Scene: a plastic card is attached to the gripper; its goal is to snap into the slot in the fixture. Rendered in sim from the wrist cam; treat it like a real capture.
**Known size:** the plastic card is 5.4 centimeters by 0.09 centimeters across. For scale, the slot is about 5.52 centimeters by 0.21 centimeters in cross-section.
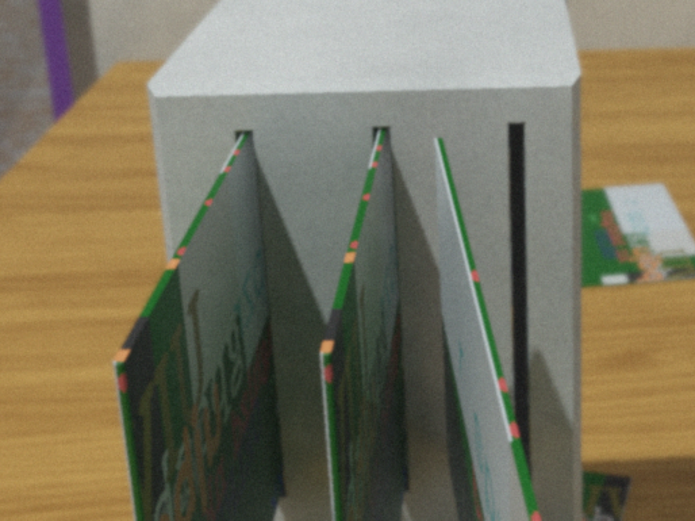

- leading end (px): (444, 311)
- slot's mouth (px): (520, 313)
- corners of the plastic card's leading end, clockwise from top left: (434, 147), (442, 146), (453, 451), (447, 452)
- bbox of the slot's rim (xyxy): [508, 125, 530, 484]
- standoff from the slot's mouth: 6.9 mm
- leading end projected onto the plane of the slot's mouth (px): (447, 285)

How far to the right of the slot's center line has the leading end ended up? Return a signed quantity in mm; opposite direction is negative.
-9.9

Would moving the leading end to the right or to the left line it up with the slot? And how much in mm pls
right, 9.9 mm

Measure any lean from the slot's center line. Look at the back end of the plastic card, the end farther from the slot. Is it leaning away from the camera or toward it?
Away

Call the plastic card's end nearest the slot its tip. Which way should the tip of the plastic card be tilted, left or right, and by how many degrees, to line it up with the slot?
Right, 11 degrees

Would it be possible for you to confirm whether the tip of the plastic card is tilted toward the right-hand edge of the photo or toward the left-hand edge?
It is tilted toward the left-hand edge.

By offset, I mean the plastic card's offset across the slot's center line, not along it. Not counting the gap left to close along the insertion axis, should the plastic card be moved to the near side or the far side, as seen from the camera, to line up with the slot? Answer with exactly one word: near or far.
far

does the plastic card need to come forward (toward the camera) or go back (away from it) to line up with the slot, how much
back, 4.3 mm
